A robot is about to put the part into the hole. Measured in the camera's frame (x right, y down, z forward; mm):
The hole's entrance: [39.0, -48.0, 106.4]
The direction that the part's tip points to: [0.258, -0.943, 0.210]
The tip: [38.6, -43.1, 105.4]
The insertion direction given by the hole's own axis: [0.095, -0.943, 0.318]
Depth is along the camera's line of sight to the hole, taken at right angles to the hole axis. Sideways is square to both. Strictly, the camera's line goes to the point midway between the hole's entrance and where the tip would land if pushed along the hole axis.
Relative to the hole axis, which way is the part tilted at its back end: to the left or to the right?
left
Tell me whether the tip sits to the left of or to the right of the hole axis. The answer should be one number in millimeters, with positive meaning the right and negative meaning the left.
0
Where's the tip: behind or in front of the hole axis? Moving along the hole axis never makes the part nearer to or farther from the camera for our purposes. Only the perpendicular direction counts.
behind
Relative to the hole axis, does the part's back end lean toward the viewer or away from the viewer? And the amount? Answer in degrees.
2° away
